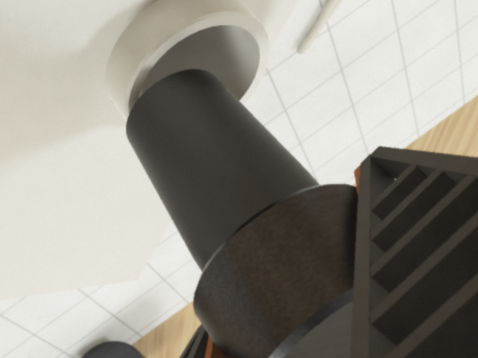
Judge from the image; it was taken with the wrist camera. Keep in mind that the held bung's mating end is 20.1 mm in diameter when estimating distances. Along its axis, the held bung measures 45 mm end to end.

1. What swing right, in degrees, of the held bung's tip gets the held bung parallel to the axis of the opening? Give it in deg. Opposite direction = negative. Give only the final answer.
0
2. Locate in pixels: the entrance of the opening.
[200, 82]
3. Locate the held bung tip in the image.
[174, 112]
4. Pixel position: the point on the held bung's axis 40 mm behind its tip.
[325, 315]
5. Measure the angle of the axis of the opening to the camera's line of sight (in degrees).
53°
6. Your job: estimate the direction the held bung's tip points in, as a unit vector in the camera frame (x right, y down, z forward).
[-0.55, -0.74, 0.39]
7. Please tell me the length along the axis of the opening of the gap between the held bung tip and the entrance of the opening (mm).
2 mm
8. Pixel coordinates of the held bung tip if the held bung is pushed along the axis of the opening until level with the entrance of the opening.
[167, 102]
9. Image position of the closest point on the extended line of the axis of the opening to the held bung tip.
[208, 92]
